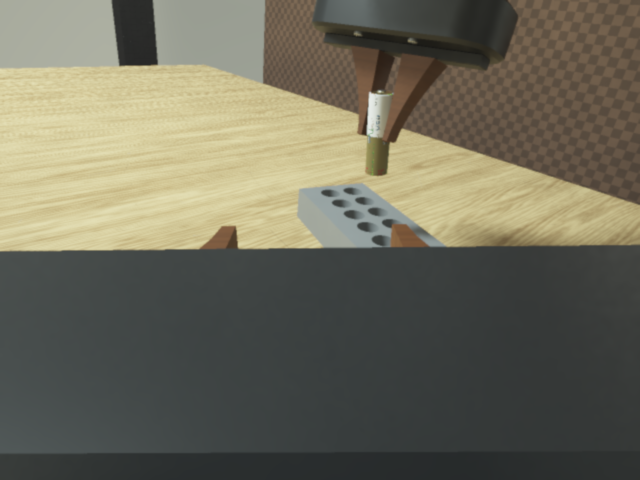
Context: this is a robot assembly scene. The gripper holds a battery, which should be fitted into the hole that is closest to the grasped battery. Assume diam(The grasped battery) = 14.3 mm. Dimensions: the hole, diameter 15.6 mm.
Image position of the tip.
(376, 172)
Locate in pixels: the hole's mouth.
(368, 227)
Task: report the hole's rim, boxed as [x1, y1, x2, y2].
[356, 221, 379, 232]
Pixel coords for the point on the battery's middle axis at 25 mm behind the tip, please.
(378, 134)
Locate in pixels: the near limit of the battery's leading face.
(375, 176)
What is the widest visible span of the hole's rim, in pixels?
23
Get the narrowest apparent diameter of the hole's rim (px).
10
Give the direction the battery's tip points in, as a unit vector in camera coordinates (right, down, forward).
[0.01, 0.88, 0.48]
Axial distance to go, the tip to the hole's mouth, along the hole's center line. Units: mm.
39.8 mm
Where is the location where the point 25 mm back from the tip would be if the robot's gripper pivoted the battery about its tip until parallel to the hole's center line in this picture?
(382, 134)
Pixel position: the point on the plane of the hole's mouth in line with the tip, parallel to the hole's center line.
(367, 227)
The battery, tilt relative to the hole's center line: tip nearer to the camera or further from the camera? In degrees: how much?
1.0° further
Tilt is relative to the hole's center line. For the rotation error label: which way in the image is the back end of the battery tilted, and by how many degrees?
Left, 4.9°
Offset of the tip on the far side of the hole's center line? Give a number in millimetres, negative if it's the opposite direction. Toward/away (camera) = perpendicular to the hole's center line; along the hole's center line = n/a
-0.6
